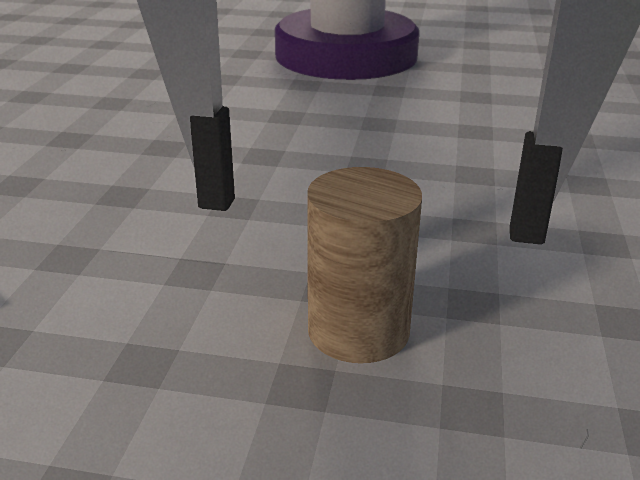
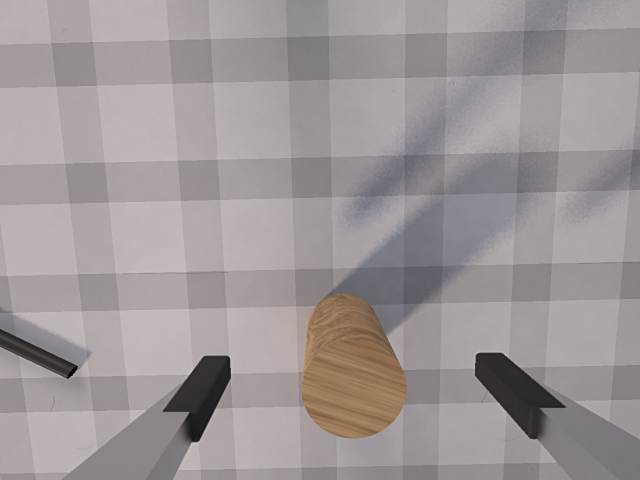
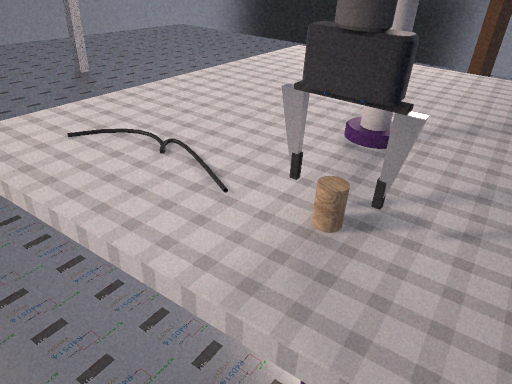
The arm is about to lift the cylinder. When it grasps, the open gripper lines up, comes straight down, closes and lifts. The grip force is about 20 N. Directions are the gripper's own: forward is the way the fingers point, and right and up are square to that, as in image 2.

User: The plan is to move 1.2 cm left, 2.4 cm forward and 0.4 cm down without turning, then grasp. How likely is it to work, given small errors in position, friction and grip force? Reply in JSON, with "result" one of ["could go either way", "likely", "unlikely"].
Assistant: {"result": "likely"}

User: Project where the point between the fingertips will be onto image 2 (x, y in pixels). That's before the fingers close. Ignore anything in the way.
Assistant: (318, 345)

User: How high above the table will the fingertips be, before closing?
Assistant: 1.4 cm
